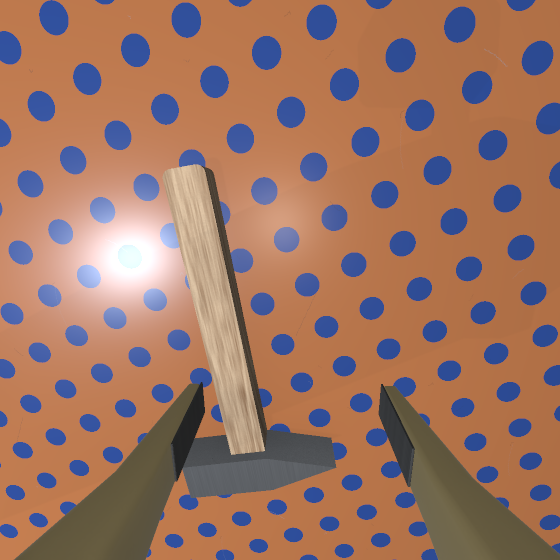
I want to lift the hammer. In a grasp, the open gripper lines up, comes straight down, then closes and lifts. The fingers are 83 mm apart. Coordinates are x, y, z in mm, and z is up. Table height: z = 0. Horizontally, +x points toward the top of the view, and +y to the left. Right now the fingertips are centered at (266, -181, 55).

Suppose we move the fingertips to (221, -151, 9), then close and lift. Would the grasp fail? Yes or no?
No
